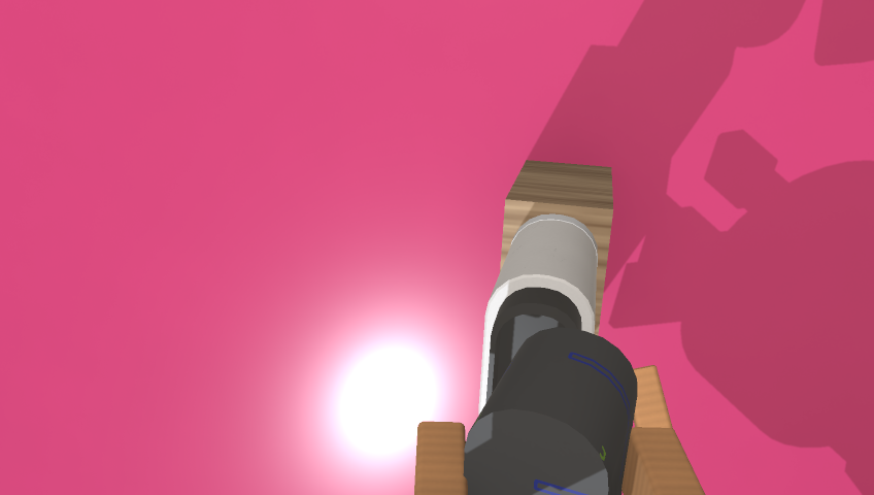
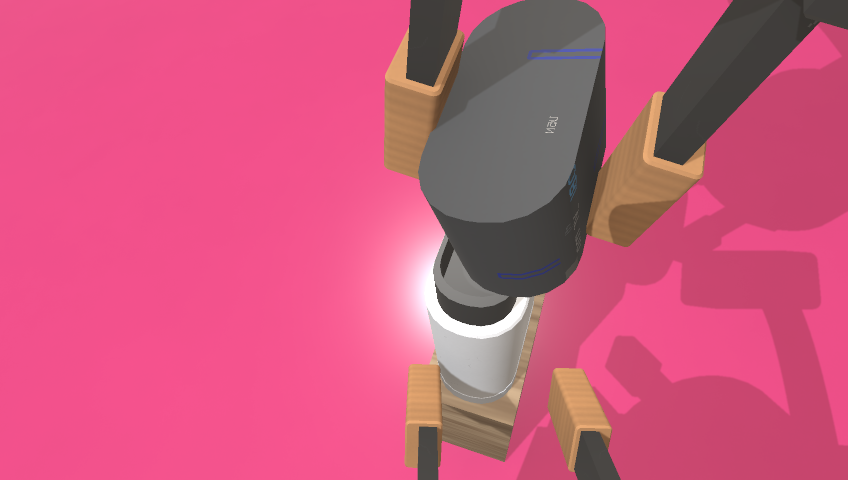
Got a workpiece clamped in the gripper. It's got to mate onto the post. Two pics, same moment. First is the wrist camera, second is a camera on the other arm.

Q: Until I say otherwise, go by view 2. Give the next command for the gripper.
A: Tilt the workpiece's tail end 12° to the right and 5° away from the viewer, pivoting on its leading end. Shift the workpiece 9.9 mm to the left and 0.9 mm away from the viewer. Then push it straight on.

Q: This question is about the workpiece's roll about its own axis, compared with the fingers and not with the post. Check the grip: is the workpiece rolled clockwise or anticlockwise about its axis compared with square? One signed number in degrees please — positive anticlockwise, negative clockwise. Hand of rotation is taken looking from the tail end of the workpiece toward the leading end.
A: 1

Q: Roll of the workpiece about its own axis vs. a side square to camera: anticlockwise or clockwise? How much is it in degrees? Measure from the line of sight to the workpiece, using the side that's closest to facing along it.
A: clockwise, 23°
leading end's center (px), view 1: (568, 430)
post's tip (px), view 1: (530, 392)
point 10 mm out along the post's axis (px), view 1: (526, 412)
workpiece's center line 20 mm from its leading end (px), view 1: (544, 489)
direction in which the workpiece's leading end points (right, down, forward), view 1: [0.39, -0.38, 0.84]
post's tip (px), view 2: (490, 227)
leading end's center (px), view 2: (534, 192)
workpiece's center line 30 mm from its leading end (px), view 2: (513, 100)
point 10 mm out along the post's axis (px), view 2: (490, 203)
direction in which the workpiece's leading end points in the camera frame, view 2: [0.31, 0.47, 0.83]
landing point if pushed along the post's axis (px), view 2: (528, 232)
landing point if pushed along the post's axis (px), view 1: (571, 395)

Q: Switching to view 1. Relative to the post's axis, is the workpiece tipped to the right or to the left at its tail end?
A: left

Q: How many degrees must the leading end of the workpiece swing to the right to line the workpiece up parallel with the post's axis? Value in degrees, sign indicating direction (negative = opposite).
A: -10

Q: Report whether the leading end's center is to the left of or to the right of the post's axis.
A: right

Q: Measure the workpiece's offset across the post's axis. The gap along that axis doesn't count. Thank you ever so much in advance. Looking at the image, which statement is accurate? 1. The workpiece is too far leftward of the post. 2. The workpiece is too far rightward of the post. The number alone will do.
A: 2
